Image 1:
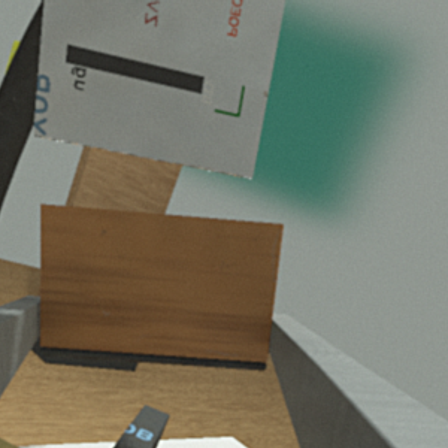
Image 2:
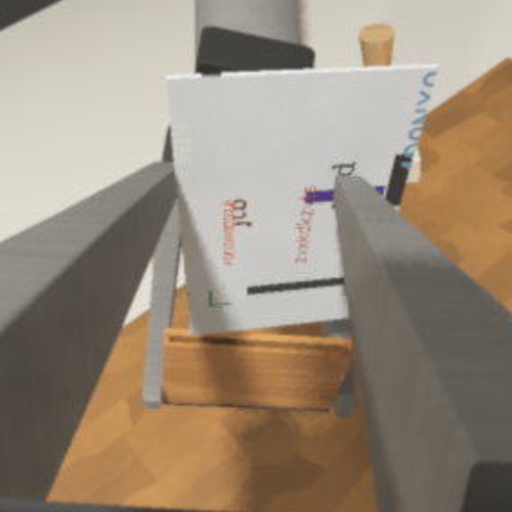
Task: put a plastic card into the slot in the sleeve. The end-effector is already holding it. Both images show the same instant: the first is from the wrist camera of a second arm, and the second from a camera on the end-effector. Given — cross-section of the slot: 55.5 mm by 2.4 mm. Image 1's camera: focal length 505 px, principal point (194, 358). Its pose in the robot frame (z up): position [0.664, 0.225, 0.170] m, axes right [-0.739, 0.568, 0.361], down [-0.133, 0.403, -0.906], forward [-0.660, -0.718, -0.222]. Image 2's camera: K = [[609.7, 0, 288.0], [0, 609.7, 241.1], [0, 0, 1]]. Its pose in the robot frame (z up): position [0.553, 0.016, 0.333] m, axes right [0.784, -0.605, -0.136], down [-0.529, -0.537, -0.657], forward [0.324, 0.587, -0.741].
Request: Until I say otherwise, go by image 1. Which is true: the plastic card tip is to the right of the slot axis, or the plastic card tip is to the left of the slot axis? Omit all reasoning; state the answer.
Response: Left

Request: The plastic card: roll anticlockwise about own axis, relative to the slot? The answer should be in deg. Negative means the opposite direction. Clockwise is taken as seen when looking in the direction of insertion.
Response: 9

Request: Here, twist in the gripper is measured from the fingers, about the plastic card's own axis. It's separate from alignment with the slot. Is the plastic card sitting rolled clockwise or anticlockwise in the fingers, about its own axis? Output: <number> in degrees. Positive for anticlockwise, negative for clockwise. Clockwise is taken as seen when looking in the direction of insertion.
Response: 12

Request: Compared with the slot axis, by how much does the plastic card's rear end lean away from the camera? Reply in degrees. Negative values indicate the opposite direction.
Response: 0

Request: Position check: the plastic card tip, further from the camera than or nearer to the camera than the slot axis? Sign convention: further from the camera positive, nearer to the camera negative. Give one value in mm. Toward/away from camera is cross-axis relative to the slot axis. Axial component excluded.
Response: 2

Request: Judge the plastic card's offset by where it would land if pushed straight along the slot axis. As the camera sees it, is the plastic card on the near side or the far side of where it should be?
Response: the far side
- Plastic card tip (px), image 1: (147, 158)
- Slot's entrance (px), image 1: (163, 214)
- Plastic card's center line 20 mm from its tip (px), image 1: (159, 69)
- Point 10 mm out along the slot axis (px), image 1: (166, 171)
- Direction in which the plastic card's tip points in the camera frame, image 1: [-0.16, 0.95, 0.25]
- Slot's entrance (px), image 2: (260, 342)
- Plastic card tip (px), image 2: (281, 324)
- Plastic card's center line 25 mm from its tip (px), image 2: (286, 270)
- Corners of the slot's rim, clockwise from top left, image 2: (170, 334), (346, 344), (346, 350), (170, 340)
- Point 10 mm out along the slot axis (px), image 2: (264, 324)
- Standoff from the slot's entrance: 13 mm
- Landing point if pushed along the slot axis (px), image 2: (275, 347)
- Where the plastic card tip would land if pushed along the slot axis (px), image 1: (144, 212)
